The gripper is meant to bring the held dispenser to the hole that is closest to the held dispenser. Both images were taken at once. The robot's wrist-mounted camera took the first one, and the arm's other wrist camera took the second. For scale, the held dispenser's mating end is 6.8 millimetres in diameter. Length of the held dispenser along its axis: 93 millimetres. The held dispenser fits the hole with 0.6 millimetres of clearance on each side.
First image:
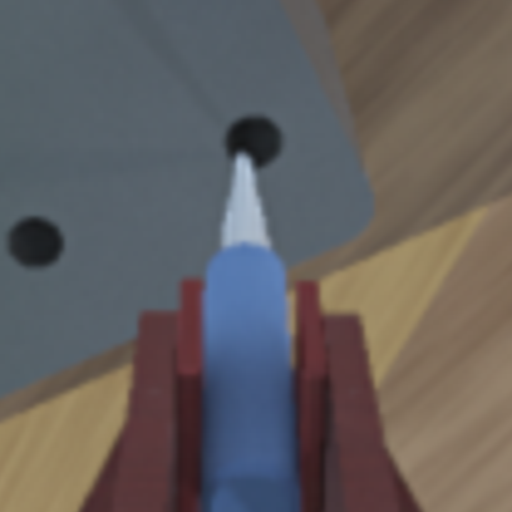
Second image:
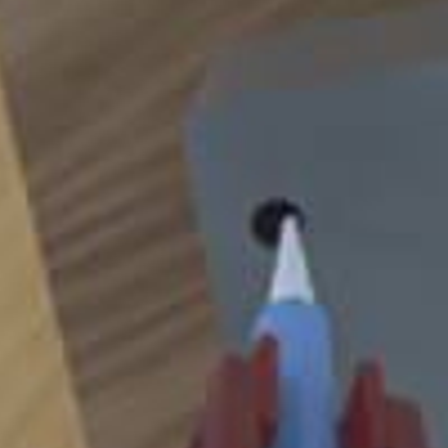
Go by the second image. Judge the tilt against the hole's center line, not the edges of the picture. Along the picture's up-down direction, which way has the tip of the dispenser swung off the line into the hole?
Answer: Upward
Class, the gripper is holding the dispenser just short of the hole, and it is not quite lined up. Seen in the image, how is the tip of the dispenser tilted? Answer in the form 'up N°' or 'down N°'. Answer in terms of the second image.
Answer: up 5°
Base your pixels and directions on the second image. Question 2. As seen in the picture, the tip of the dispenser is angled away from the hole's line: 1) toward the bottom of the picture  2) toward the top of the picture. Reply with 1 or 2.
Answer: 2
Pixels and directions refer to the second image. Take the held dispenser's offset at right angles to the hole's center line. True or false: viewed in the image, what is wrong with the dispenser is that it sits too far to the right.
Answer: True
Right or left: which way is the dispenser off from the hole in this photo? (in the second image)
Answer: It's off to the right.
